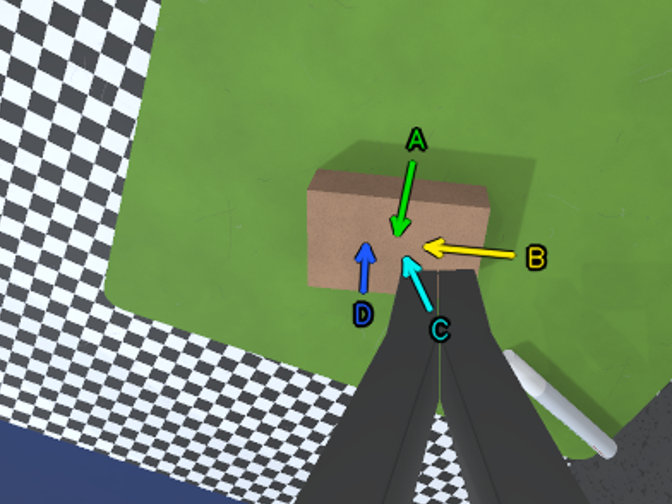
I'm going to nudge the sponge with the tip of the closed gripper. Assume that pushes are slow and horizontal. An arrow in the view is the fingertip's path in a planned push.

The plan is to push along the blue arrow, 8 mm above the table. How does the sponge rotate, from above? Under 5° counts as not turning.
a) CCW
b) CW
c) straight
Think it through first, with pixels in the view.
The push goes from (363, 290) to (366, 246).
In the view, it goes mostly up.
The center of mass is at (396, 236). Projected to the push's height, it's at (397, 231).
The push's line passes left of the center of mass.
Pushing up, left of the center of mass, turns it clockwise.
Answer: b
